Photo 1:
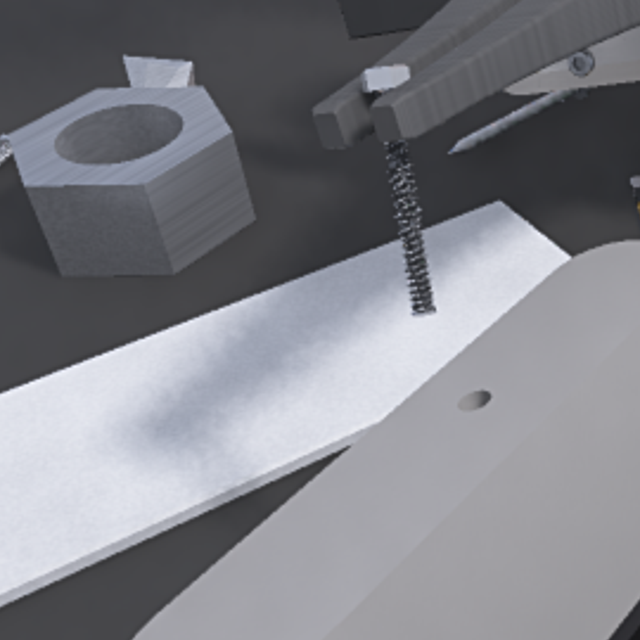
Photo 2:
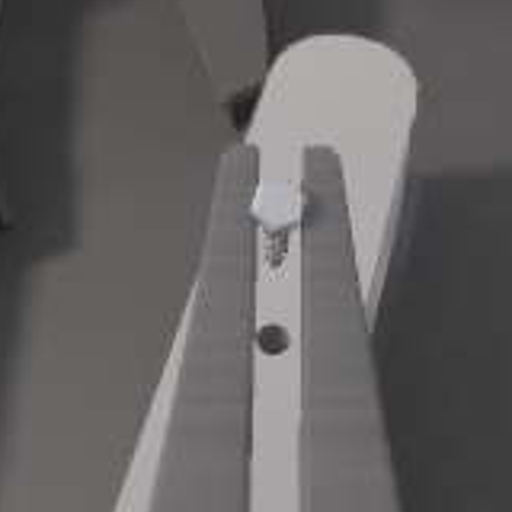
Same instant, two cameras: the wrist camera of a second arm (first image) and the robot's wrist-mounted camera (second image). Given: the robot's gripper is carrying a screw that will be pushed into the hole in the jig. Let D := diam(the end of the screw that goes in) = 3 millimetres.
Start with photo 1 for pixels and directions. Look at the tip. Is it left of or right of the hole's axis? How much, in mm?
left, 1.9 mm

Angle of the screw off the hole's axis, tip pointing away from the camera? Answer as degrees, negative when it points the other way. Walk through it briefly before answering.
If it were straight, the screw would be seen about 65° from end-on
It's seen about 83° from end-on
Its rear end leans 83 - 65 = 18° away from the camera, so its tip points towards the camera
Final answer: -18

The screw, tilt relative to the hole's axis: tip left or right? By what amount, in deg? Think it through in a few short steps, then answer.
Tip at x=424, y=314
20 mm back along its center line: x=394, y=134
If it were straight, that would be at x=361, y=150
The difference has a component of 37.5 px right
At about 9.44 px/mm, that's 37.5 / 9.44 = 4.0 mm
Its rear end leans asin(4.0 / 20) = 12° that way, so its tip points left
Final answer: left, 12°

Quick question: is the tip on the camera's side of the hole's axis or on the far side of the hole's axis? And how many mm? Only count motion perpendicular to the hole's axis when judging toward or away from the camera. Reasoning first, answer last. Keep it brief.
Photo 1: tip at x=424, y=314, hole at x=474, y=400
Photo 2: tip at x=273, y=256, hole at x=273, y=339
Let g be the gap along the axis, d the offset away from photo 1's camera, and s the offset to the right in photo 1
s ≈ -1.9 mm
In photo 1 it looks 11.1 mm out along the axis: 0.87 g + 0.5 d = 11.1
In photo 2 it looks 9.5 mm out along the axis: 0.47 g - 0.71 d - 0.53 s = 9.5
Solving: g = 14.2 mm, d = -2.5 mm
Final answer: camera's side, 2.5 mm
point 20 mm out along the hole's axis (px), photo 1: x=420, y=256
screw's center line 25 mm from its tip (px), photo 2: x=278, y=207
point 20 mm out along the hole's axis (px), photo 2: x=274, y=253
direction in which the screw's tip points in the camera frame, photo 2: [-0.03, 0.29, 0.96]
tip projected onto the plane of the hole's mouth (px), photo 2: x=273, y=316
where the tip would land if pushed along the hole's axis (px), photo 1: x=463, y=416
